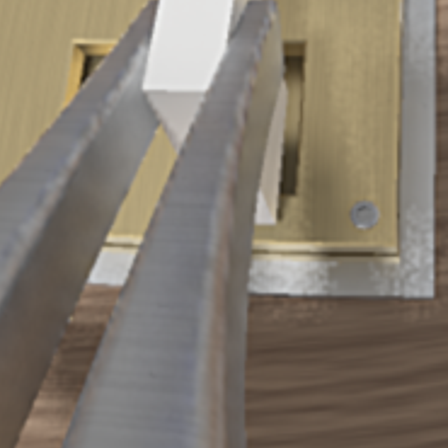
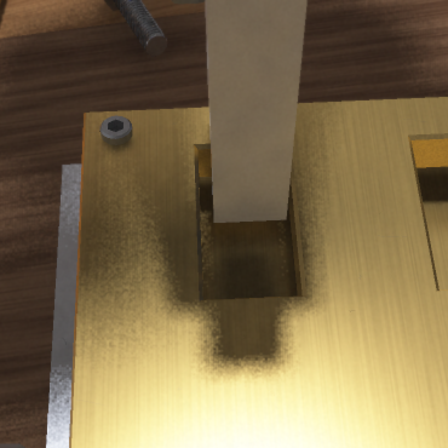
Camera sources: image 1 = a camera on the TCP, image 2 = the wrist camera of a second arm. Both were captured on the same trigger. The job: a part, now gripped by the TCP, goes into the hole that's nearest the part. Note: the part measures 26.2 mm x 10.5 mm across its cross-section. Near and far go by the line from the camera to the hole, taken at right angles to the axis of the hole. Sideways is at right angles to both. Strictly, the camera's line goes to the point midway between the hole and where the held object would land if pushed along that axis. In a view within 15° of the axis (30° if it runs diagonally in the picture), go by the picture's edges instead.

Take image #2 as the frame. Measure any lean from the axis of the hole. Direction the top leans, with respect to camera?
Toward the camera.
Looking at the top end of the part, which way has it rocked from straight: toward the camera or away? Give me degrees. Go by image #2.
Toward the camera, 9°
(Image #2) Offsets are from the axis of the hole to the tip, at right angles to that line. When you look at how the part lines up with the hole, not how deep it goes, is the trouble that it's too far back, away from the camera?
Yes
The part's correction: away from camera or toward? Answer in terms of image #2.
Toward the camera.
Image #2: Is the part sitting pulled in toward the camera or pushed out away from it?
Pushed out away from the camera, 9.2 mm.
